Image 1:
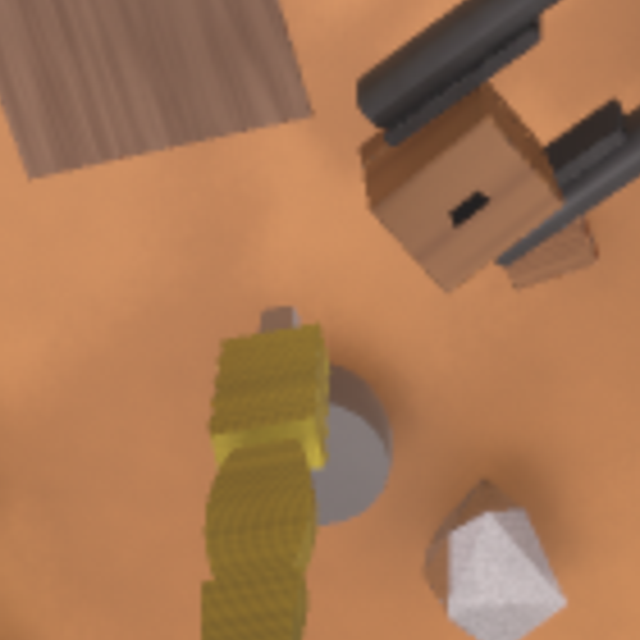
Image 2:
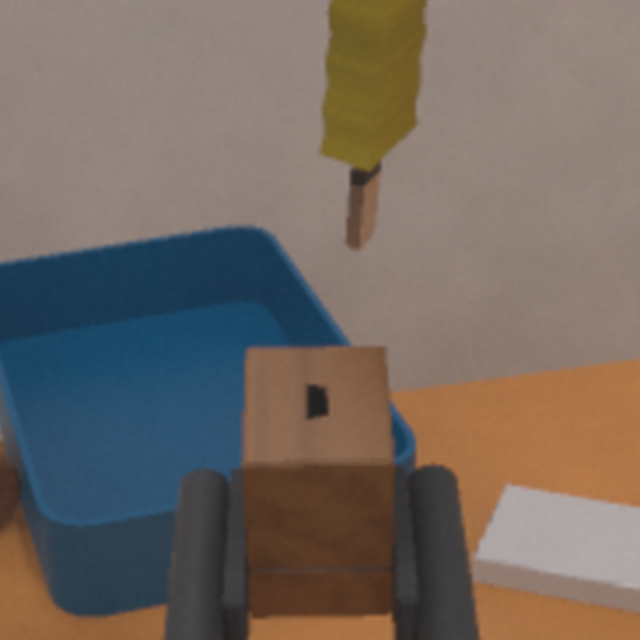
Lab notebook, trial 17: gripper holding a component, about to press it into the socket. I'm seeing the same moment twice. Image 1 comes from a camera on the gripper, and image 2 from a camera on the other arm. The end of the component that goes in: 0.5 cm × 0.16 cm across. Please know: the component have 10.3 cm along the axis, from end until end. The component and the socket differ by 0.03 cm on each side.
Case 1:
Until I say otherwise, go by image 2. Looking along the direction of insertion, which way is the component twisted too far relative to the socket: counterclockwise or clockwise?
clockwise

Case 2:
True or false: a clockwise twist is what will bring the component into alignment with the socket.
False

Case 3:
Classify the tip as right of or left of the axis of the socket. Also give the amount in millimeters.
right, 4.9 mm

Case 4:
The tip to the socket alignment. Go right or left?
left

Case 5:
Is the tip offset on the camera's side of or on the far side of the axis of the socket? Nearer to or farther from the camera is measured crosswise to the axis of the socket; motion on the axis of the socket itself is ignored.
far side

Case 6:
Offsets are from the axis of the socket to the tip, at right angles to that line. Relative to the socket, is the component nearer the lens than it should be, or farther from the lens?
Farther

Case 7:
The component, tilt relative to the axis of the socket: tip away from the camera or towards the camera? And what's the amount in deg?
towards, 0.7°

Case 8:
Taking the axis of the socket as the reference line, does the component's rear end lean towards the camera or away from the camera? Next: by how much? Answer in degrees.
away, 0.7°

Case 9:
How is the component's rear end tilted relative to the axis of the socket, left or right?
right
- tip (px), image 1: (278, 311)
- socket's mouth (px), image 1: (468, 208)
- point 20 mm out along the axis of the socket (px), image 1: (486, 273)
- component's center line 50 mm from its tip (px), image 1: (263, 493)
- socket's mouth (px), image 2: (317, 401)
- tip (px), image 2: (360, 243)
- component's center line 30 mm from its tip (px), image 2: (379, 11)
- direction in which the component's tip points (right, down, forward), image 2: [-0.04, 0.82, 0.56]
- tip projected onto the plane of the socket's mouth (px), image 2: (360, 255)
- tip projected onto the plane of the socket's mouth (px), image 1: (278, 305)
